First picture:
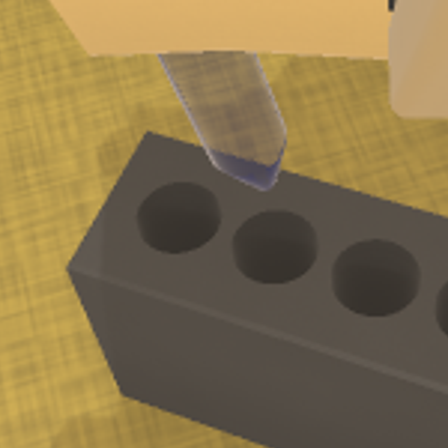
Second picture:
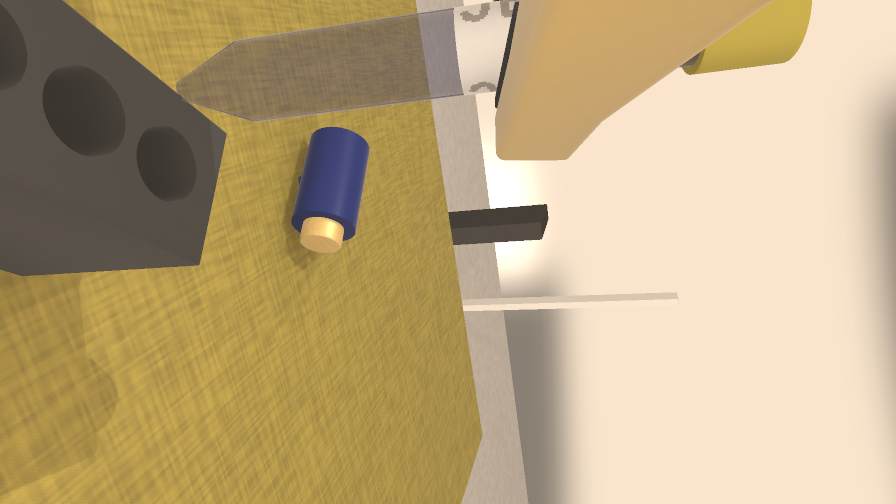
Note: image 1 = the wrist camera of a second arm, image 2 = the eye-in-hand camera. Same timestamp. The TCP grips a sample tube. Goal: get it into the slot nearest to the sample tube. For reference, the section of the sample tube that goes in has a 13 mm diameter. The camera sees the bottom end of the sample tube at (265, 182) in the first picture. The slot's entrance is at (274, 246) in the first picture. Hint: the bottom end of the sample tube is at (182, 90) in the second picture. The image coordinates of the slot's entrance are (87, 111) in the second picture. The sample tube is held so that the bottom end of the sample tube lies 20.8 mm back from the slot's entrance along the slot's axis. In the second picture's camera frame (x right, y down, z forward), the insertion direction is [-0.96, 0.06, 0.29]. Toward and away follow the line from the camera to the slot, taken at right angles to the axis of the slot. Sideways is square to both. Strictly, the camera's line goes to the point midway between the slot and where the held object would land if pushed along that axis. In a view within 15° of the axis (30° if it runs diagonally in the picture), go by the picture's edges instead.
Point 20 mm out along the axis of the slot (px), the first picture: (266, 181)
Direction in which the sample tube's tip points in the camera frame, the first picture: [0.23, 0.50, 0.83]
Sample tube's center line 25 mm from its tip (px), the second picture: (325, 71)
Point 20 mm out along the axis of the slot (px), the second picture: (178, 96)
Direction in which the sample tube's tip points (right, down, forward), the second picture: [-0.99, 0.09, 0.12]
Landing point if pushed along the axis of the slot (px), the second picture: (86, 107)
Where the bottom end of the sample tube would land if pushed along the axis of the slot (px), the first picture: (275, 249)
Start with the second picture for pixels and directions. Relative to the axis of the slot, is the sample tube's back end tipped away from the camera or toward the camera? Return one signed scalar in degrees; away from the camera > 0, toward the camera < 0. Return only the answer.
+10
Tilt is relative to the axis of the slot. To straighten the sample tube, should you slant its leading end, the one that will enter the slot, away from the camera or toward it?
away
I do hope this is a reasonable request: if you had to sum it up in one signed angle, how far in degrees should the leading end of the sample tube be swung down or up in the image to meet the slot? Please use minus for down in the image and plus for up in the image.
-2°
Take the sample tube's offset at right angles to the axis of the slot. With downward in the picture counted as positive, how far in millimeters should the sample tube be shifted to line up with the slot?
+1 mm
